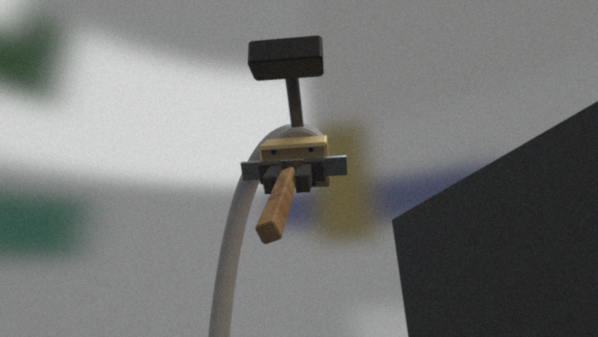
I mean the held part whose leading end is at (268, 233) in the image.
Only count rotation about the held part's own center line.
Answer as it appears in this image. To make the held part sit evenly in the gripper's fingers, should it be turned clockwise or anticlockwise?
clockwise
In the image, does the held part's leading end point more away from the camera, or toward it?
toward
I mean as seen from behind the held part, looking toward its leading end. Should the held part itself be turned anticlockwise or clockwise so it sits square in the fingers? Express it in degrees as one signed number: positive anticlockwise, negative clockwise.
19
